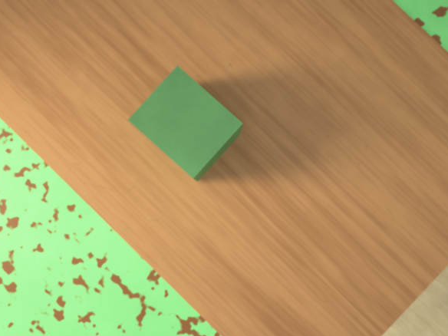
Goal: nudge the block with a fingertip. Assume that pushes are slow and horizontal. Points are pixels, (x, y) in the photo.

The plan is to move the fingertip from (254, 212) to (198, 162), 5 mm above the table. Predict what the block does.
It slides, and turns clockwise by about 20° (seen from above).
